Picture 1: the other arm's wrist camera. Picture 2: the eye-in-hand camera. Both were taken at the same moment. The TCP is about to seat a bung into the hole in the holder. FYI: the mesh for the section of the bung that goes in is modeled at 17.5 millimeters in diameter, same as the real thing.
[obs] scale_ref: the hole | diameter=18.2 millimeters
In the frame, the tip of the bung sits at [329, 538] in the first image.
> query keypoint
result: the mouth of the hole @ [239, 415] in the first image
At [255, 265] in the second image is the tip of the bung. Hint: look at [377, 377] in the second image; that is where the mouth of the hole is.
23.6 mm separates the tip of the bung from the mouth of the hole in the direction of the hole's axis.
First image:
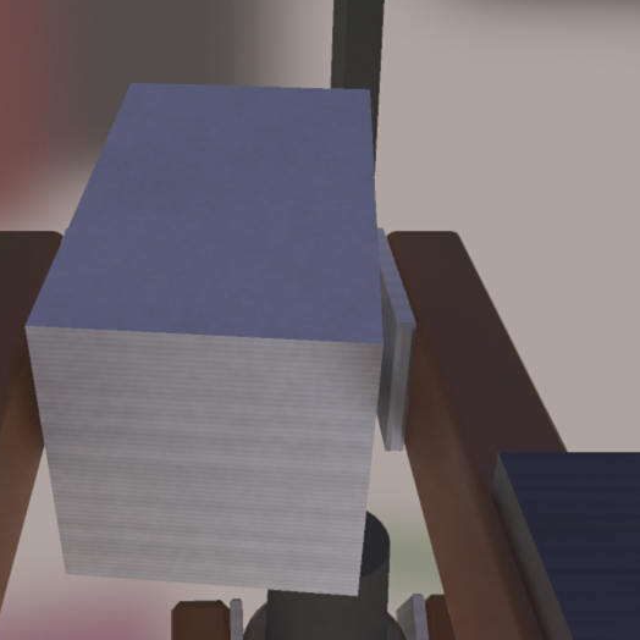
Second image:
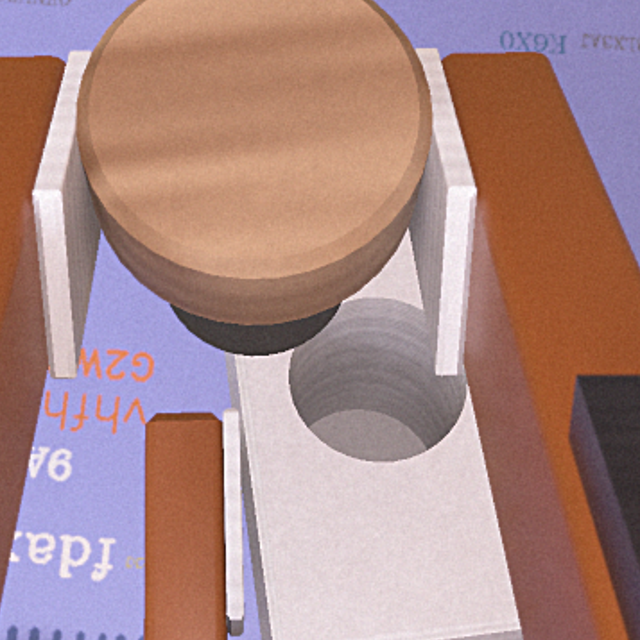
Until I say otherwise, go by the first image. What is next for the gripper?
Swing the bung's back end 8° away from the viewer, pivoting on its tip. Move the bung 12.3 mm to the left and 1.5 mm toward the viewer. Then guide it straight in.
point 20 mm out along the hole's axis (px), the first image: [240, 525]
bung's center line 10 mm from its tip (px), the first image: [327, 592]
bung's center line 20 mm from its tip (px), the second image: [254, 172]
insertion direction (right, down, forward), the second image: [0.00, 0.54, 0.84]
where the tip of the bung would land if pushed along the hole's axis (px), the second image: [256, 375]
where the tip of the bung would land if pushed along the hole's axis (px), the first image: [339, 411]
